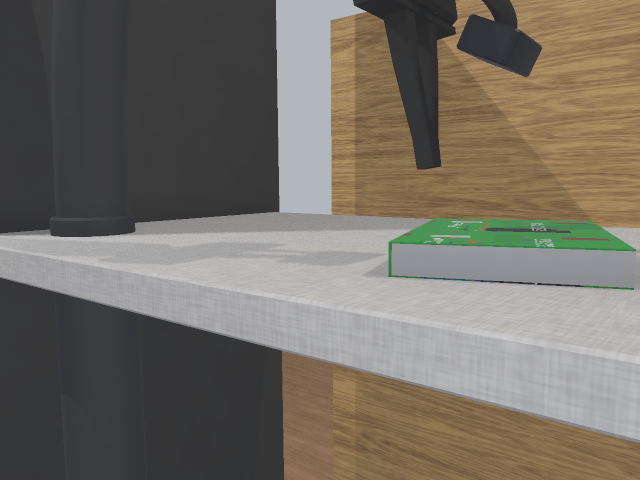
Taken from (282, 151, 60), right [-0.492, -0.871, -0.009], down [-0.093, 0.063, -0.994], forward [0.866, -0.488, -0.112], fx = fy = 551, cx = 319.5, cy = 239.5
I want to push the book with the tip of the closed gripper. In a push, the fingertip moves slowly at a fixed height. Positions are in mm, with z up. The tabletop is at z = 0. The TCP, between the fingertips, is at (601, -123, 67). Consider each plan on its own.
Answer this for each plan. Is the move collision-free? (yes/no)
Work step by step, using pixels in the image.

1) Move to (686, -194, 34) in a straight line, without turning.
Path of the gripper's tip: (429, 167) to (427, 204)
Height above the table: 67 mm to 34 mm
Nothing is in the way.
Answer: yes

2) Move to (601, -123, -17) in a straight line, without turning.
Path of the gripper's tip: (429, 167) to (427, 279)
Height above the table: 67 mm to -17 mm
After 45 mm, a finger hits the book at (420, 228).
Answer: no

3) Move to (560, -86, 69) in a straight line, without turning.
Path of the gripper's tip: (429, 167) to (428, 163)
Height above the table: 67 mm to 69 mm
Nothing is in the way.
Answer: yes

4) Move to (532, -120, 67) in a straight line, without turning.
Path of the gripper's tip: (429, 167) to (499, 165)
Height above the table: 67 mm to 67 mm
Nothing is in the way.
Answer: yes
